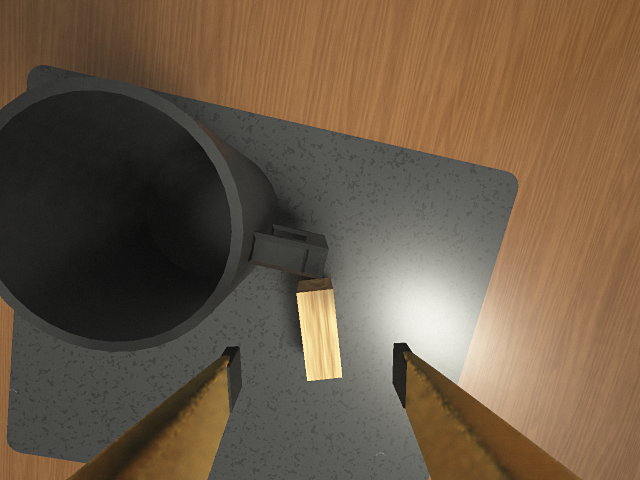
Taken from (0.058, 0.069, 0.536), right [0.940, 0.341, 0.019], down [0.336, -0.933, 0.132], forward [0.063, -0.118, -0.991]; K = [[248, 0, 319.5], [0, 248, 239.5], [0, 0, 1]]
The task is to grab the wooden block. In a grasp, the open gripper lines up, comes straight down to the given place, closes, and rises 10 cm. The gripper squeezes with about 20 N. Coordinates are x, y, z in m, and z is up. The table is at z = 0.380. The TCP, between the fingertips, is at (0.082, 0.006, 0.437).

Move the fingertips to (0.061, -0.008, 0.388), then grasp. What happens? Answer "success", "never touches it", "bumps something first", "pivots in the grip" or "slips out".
bumps something first

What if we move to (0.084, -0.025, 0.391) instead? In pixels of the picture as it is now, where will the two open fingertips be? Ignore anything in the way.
(251, 363) and (354, 360)

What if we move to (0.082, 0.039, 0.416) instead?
(274, 281) and (404, 279)

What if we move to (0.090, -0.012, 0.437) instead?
(246, 408) and (393, 404)

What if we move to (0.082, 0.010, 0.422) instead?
(252, 340) and (386, 337)
